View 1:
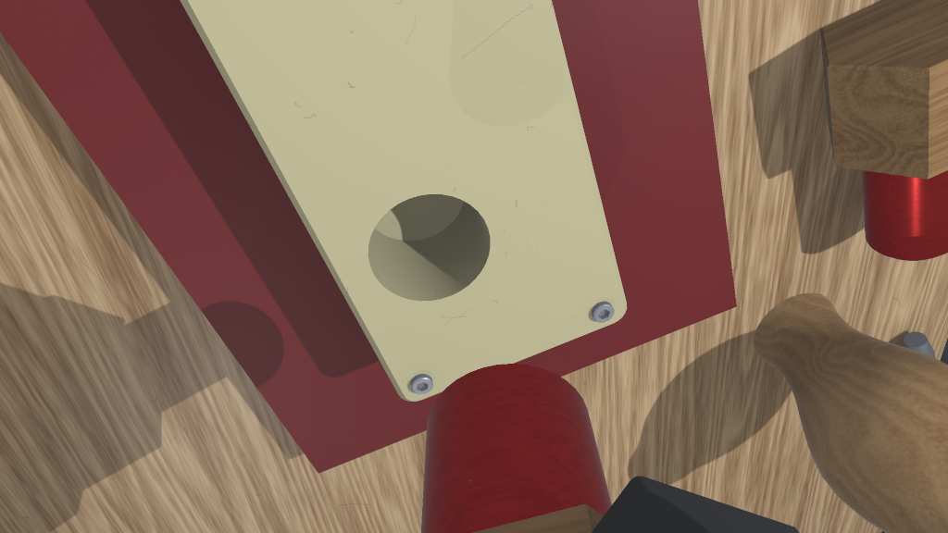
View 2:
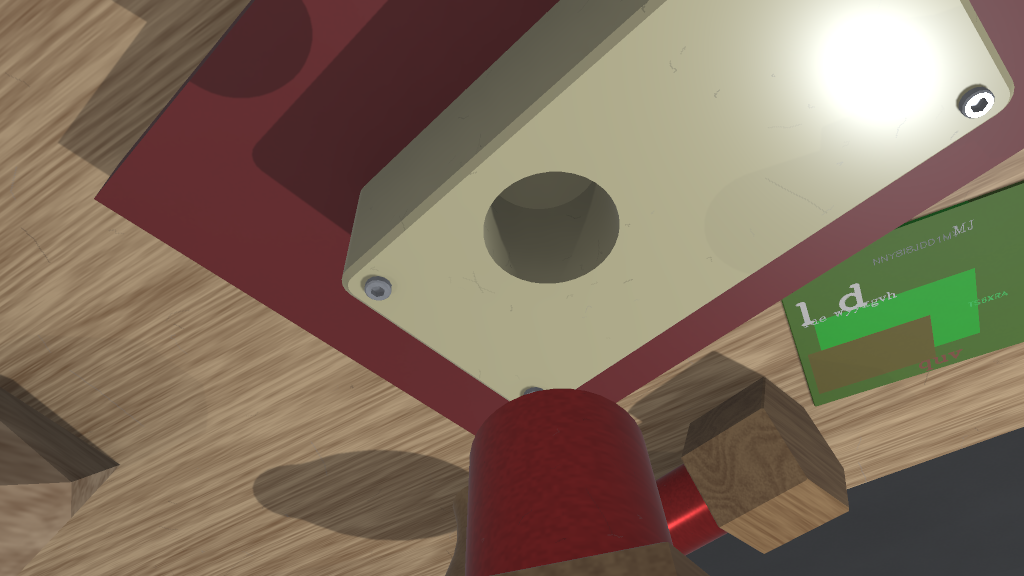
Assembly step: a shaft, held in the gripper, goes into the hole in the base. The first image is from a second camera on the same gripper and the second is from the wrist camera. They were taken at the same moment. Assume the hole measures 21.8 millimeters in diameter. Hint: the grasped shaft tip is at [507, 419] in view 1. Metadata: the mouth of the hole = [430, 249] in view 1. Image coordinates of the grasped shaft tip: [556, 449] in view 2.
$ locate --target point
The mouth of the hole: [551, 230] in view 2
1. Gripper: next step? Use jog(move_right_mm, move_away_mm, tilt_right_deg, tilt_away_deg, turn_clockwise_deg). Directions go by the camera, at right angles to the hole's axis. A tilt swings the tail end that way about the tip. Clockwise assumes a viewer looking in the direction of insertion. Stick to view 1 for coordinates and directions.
jog(-3.0, -5.5, 9, 7, 0)
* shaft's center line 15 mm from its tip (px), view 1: [515, 506]
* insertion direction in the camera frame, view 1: [-0.21, -0.52, 0.83]
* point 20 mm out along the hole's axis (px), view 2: [563, 314]
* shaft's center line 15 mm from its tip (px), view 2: [567, 542]
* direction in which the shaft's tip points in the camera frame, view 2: [-0.02, -0.47, 0.88]
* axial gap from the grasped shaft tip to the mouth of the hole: 38.7 mm
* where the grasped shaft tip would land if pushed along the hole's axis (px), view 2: [536, 260]
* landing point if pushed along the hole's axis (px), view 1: [454, 269]
